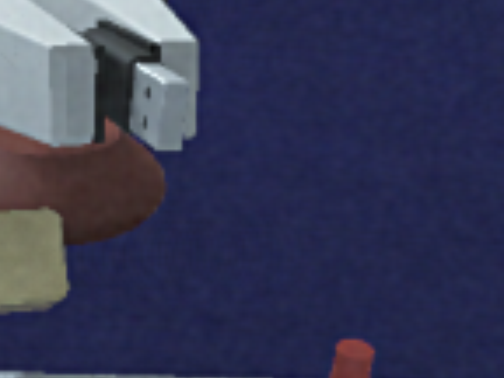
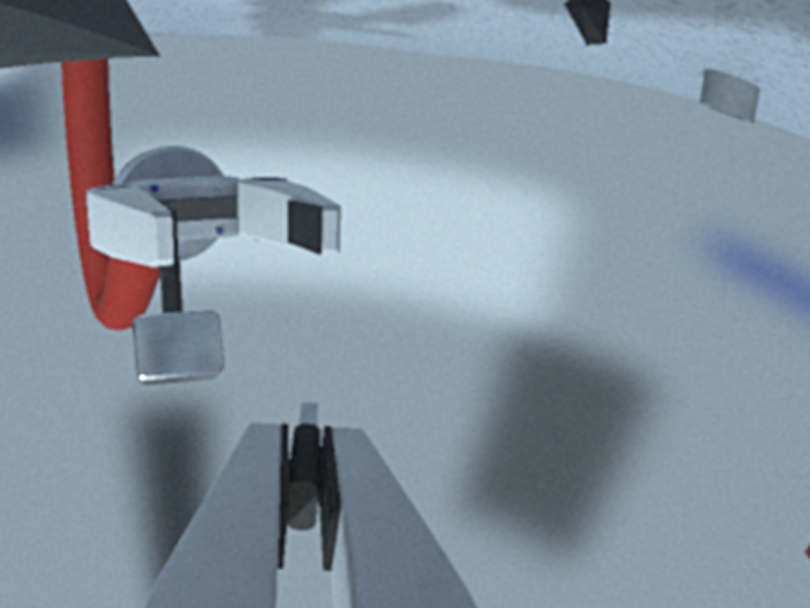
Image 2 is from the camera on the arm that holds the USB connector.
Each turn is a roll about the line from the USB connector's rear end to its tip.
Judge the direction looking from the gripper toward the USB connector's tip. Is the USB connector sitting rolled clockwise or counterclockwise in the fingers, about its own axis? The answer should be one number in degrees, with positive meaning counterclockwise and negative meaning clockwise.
3.4

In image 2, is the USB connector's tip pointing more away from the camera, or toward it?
Away

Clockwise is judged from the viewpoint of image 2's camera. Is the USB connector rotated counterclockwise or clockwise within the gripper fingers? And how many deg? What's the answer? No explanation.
3.4 deg counterclockwise
